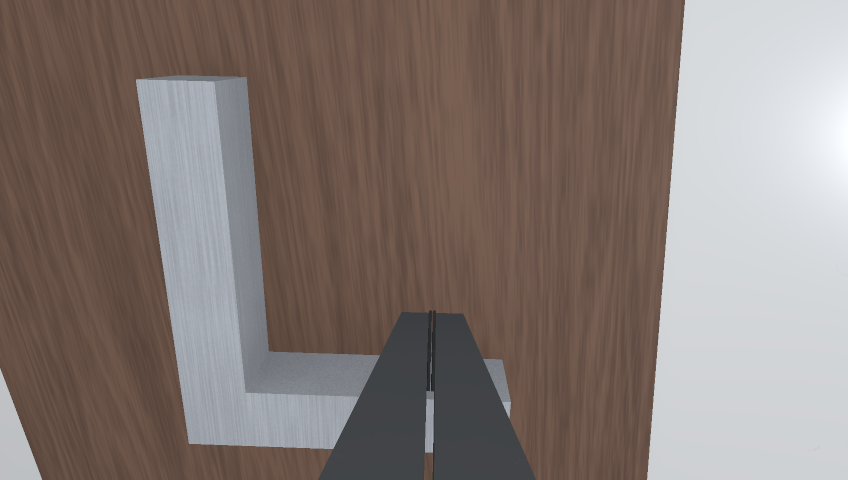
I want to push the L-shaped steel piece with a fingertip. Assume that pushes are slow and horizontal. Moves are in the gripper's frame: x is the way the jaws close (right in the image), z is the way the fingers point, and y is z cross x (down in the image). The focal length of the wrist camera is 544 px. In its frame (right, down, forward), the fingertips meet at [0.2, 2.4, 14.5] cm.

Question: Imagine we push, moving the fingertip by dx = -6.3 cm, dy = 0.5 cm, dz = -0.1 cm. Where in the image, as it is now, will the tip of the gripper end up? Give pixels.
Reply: [198, 340]

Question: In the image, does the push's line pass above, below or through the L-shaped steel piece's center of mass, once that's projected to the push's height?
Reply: Through it

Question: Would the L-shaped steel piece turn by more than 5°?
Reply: No
